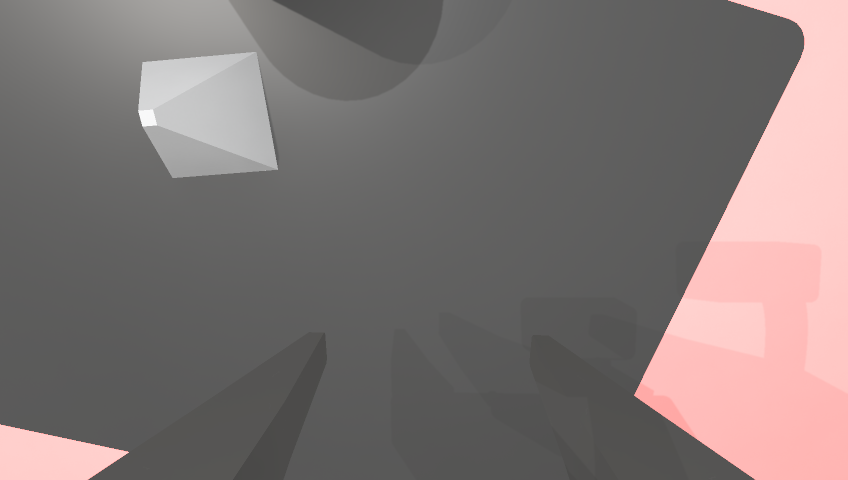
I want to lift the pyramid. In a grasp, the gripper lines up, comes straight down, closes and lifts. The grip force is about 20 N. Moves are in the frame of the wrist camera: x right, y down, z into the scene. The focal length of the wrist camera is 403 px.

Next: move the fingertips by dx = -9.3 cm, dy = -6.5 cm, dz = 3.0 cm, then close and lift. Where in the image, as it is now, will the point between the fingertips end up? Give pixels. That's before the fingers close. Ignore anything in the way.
[197, 167]

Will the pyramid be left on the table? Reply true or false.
true
